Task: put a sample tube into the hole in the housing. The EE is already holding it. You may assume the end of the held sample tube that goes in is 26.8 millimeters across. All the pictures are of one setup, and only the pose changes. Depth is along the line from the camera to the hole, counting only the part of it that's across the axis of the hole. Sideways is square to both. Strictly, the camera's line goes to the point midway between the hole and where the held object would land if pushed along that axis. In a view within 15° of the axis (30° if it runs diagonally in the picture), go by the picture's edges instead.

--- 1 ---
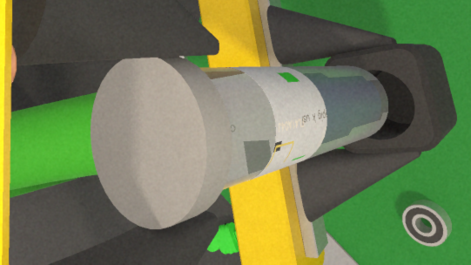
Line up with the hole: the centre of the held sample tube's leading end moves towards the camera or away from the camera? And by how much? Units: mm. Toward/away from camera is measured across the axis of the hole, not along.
towards, 2.2 mm

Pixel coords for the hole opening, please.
(375, 104)

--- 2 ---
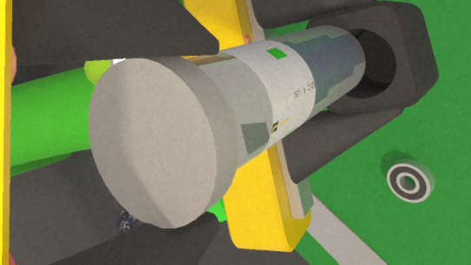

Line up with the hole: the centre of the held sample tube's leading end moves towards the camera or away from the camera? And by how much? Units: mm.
towards, 5.8 mm

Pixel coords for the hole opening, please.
(357, 63)

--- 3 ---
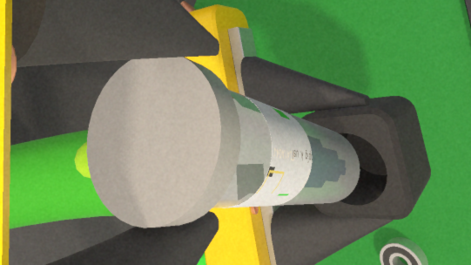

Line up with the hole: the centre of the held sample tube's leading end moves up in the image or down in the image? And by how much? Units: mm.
down, 3.8 mm

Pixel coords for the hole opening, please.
(348, 168)

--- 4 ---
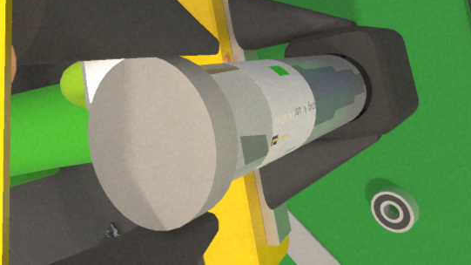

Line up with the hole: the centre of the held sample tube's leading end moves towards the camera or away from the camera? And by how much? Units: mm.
0.0 mm

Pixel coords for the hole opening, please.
(334, 88)

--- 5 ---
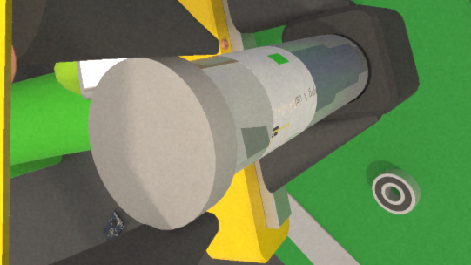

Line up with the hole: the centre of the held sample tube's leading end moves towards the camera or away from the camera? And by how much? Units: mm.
away, 0.3 mm

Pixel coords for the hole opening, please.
(332, 69)

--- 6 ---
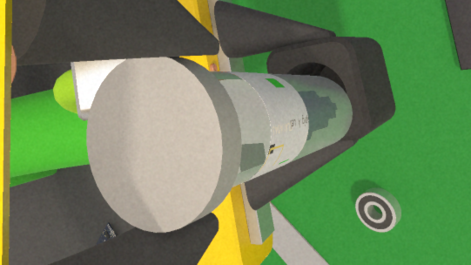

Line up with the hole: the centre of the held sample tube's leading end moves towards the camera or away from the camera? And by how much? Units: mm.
away, 3.2 mm

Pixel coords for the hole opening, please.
(312, 95)

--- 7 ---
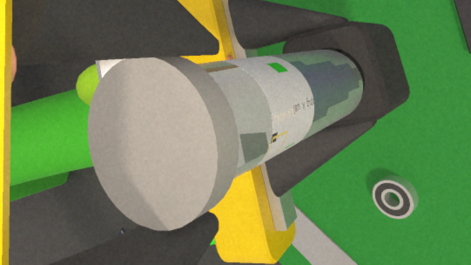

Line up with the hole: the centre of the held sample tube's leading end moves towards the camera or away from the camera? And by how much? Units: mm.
away, 4.5 mm

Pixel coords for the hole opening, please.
(329, 80)
